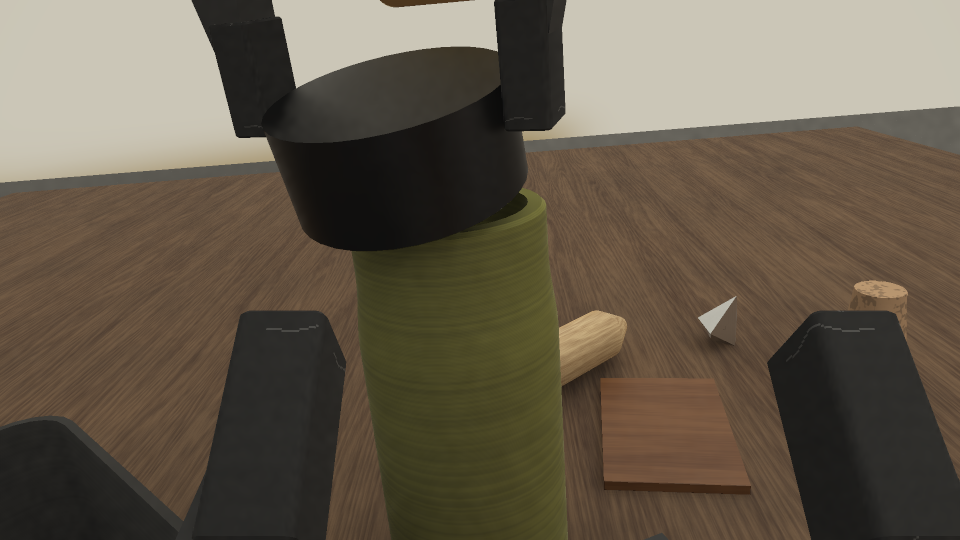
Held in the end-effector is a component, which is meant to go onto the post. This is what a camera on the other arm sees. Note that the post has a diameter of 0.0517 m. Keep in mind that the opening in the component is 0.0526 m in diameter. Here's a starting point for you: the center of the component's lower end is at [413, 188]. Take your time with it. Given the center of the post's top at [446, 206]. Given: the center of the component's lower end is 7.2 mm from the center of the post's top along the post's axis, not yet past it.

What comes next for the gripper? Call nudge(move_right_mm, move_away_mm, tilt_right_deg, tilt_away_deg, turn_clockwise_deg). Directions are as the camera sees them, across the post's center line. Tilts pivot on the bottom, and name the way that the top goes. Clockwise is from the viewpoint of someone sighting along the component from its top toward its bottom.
nudge(7.8, 6.6, 7, 12, 0)
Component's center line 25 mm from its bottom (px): [386, 89]
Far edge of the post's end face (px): [442, 185]
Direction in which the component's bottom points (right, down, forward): [0.19, 0.82, 0.55]
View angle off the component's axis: 65 degrees
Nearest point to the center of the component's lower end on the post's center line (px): [443, 179]
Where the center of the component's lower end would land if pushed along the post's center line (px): [416, 216]
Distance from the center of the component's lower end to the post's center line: 10.2 mm
